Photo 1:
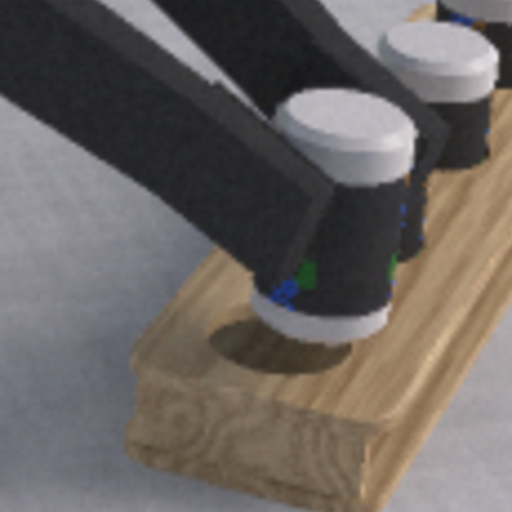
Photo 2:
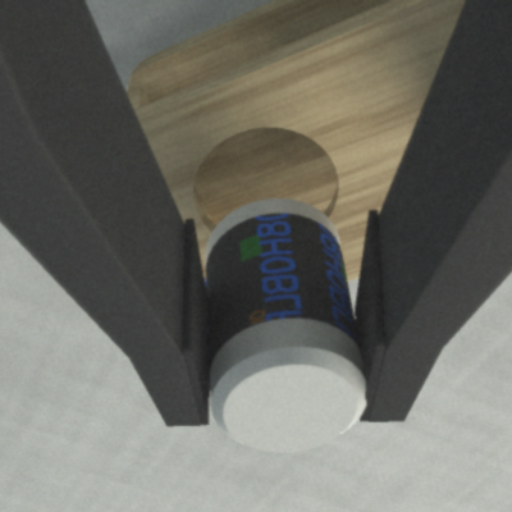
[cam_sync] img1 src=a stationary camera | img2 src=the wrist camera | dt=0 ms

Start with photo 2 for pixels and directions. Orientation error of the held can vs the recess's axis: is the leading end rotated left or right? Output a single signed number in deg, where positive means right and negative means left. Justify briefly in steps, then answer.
Leading end at x=271, y=248
30 mm back along its center line: x=283, y=356
If it were straight, that would be at x=274, y=357
The difference has a component of 9.1 px right
At about 5.62 px/mm, that's 9.1 / 5.62 = 1.6 mm
Its back end leans asin(1.6 / 30) = 3° that way, so its leading end points left
So: -3

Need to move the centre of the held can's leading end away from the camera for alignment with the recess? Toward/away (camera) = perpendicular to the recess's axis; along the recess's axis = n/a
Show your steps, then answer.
Photo 2: leading end at x=271, y=248, recess at x=265, y=193
Photo 1: leading end at x=317, y=316, recess at x=279, y=338
Let g be the gap along the axis, d the offset away from photo 2's camera, and s the offset to the right in photo 2
s ≈ 0.9 mm
In photo 2 it looks 10.7 mm out along the axis: 0.58 g + 0.81 d = 10.7
In photo 1 it looks 4.9 mm out along the axis: 0.87 g - 0.28 d + 0.39 s = 4.9
Solving: g = 7.7 mm, d = 7.7 mm
So: No

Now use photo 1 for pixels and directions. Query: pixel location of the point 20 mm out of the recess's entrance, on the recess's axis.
x=289, y=247

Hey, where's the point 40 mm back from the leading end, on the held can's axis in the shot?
x=345, y=127

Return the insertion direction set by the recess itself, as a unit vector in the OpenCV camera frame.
[-0.08, 0.92, 0.39]

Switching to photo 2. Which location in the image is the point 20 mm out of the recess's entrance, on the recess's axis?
x=267, y=258

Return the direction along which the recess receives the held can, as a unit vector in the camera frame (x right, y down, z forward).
[0.04, -0.79, 0.61]

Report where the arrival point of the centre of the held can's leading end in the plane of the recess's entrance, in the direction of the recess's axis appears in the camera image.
x=270, y=224

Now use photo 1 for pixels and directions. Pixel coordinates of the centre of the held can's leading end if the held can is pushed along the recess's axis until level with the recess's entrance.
x=313, y=351

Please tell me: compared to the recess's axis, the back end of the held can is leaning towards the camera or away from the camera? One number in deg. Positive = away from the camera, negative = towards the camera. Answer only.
+2

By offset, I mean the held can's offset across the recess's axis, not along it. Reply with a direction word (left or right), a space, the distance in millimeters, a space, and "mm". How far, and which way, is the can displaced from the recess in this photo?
right 6.8 mm
